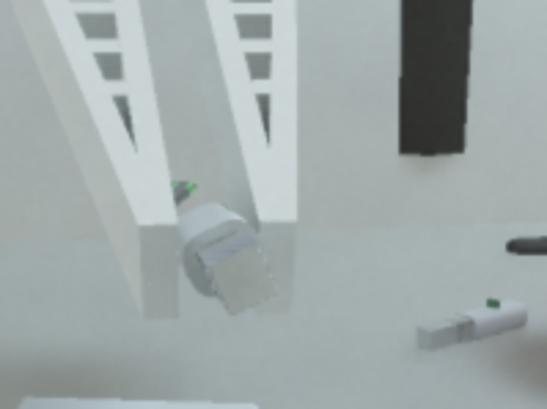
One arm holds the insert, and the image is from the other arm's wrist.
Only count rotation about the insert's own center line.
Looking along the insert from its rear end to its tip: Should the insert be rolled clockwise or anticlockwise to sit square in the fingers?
anticlockwise

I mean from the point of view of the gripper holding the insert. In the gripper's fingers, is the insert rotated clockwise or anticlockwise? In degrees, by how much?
23° clockwise

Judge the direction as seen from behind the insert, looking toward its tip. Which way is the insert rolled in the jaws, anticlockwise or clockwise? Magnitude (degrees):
23° clockwise
